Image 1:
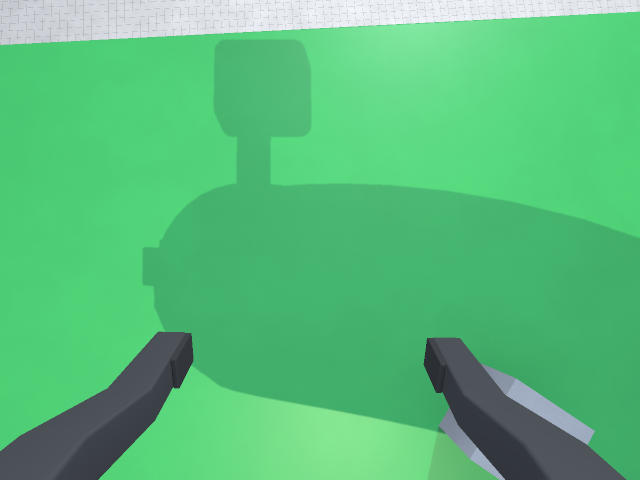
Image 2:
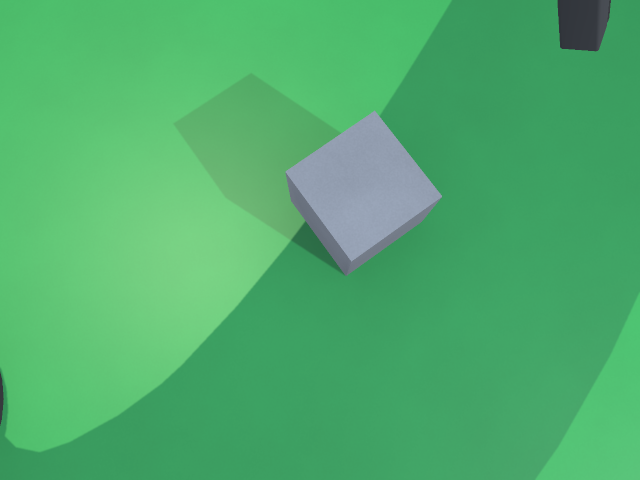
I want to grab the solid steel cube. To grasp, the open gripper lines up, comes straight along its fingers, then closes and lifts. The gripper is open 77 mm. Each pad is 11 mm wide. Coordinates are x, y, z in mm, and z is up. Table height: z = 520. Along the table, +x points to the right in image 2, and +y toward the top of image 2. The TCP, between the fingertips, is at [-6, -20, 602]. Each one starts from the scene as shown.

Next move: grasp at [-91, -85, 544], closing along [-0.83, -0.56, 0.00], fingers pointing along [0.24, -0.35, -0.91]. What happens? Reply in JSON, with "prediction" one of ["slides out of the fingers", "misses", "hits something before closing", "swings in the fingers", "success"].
{"prediction": "success"}

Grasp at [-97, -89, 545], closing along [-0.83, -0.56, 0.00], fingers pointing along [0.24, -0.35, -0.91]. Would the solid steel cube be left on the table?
No

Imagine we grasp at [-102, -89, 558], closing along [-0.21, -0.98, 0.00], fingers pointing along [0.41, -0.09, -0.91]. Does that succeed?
No

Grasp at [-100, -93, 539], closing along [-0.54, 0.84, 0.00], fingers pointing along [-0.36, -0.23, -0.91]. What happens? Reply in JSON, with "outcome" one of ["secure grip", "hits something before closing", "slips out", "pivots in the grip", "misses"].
{"outcome": "secure grip"}

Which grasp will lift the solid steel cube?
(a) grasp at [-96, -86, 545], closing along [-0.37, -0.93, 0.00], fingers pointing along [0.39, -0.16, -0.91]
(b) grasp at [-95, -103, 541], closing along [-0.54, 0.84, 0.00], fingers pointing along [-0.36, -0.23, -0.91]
(b)

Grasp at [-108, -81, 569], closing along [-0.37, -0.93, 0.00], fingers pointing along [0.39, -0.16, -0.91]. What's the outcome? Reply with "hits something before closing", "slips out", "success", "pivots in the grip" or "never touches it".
never touches it

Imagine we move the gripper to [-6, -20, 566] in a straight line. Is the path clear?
Yes

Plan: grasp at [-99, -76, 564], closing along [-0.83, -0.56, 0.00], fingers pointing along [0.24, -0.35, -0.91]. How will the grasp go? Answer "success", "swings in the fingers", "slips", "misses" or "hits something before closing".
misses

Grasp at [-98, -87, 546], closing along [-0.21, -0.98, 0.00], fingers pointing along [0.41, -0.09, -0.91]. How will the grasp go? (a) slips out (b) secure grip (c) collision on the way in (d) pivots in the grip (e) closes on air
a
